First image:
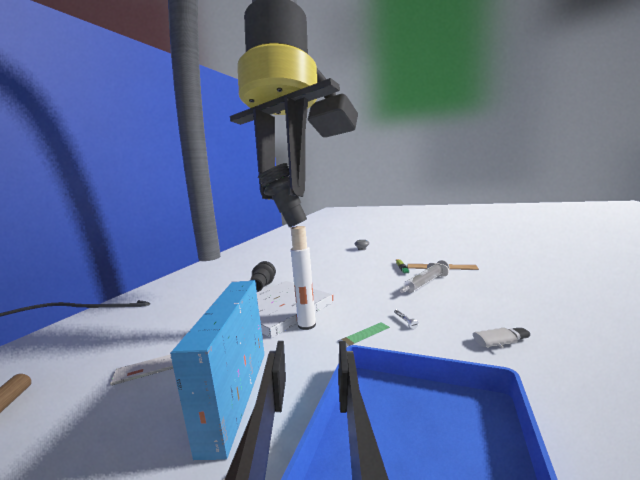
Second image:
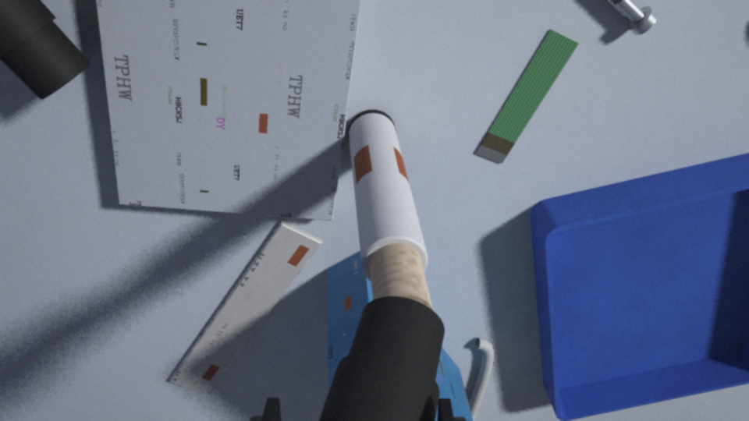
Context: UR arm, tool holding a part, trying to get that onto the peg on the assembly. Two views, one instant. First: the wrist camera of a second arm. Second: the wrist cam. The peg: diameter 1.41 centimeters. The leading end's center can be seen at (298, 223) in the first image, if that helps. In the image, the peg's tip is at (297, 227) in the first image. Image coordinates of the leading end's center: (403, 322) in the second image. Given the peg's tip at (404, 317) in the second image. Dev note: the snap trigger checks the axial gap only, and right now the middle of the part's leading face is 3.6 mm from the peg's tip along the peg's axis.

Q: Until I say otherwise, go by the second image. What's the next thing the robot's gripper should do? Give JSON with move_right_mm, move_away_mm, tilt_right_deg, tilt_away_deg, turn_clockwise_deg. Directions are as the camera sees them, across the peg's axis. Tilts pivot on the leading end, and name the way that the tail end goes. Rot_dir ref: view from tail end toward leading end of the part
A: {"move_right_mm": 0.5, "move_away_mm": 2.0, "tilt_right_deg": 20, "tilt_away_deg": -6, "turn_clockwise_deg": 0}
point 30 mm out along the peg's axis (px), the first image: (294, 195)
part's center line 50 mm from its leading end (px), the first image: (274, 174)
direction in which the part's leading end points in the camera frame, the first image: [0.42, 0.89, 0.17]
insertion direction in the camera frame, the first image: [0.07, 0.97, 0.23]
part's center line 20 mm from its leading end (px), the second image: (382, 400)
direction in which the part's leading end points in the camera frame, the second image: [0.25, -0.66, 0.71]
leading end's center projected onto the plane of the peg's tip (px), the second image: (401, 312)
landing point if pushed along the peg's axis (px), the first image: (298, 226)
